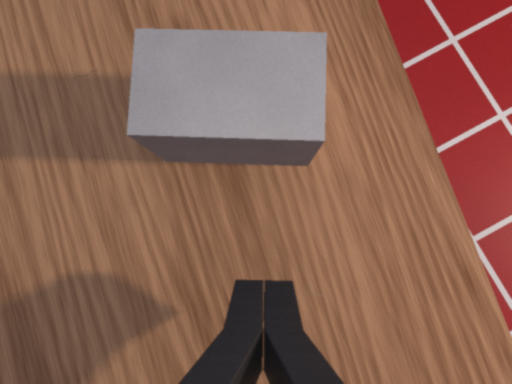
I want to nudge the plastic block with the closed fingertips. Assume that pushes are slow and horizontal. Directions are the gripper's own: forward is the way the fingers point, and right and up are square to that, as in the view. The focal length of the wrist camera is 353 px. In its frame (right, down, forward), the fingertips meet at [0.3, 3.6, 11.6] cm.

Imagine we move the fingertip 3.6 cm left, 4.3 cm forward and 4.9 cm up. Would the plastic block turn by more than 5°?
Yes

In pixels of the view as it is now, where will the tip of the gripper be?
[163, 110]

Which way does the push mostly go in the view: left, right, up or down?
up

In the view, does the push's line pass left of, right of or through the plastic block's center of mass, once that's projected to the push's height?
Left of it
